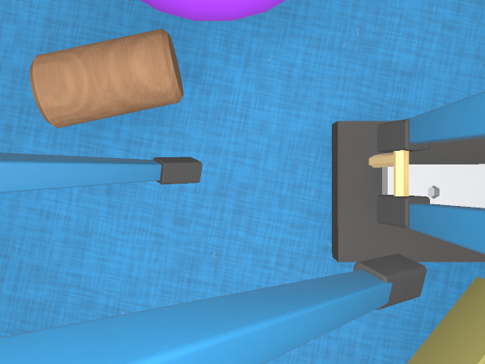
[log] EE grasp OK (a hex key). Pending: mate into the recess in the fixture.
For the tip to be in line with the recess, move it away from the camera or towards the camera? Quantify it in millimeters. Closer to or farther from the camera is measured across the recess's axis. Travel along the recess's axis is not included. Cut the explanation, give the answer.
24 mm away
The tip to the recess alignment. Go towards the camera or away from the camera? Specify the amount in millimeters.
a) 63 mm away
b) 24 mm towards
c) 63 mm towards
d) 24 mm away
d
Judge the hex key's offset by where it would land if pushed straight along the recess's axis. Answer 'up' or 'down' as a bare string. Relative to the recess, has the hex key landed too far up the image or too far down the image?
up
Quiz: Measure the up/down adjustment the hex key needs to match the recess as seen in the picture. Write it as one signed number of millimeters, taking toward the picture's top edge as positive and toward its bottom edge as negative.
-11 mm
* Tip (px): (374, 161)
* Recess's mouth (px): (433, 192)
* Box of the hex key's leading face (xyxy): [368, 155, 379, 167]
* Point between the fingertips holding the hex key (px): (387, 173)
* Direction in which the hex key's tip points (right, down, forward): [0.00, 0.00, 1.00]
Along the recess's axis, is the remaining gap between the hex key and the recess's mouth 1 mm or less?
No
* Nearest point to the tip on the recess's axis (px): (446, 193)
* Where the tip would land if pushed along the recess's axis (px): (366, 162)
